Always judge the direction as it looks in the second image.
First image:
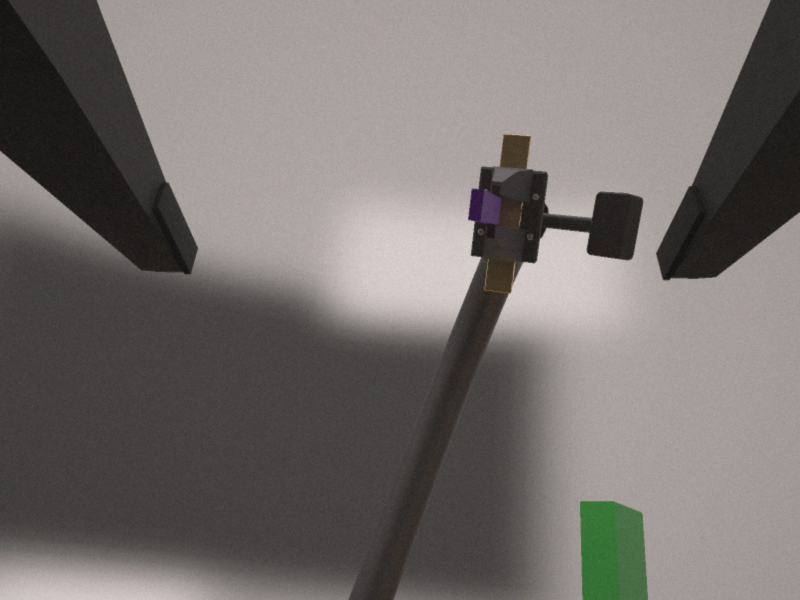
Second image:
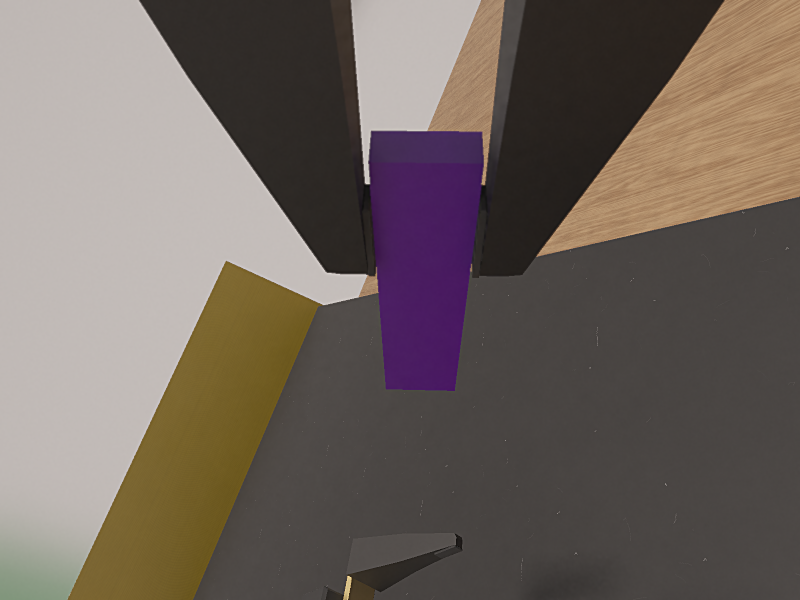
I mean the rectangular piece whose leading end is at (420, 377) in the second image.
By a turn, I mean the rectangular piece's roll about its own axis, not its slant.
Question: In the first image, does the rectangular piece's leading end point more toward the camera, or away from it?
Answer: toward
